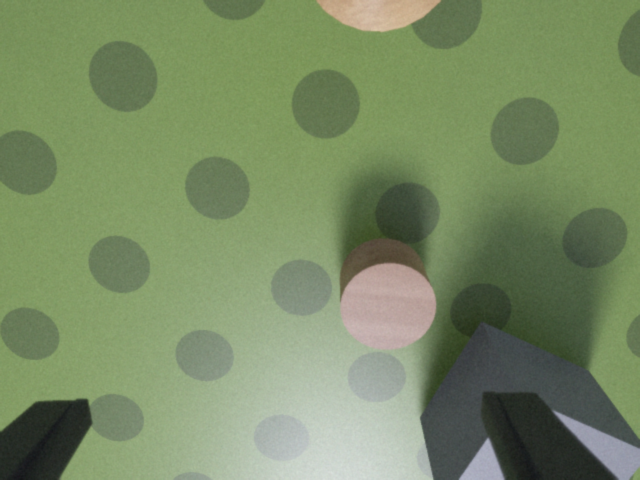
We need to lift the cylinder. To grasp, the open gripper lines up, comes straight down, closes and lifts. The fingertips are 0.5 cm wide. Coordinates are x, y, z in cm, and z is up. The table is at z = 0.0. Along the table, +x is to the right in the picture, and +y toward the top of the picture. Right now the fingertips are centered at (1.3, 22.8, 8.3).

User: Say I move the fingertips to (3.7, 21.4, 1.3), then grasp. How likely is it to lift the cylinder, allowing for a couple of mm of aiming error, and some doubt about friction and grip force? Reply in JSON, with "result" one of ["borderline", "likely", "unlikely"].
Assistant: {"result": "likely"}

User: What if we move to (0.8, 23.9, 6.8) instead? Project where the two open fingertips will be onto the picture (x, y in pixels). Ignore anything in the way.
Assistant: (90, 314) and (443, 307)

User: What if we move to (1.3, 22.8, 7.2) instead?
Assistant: (113, 374) and (467, 368)
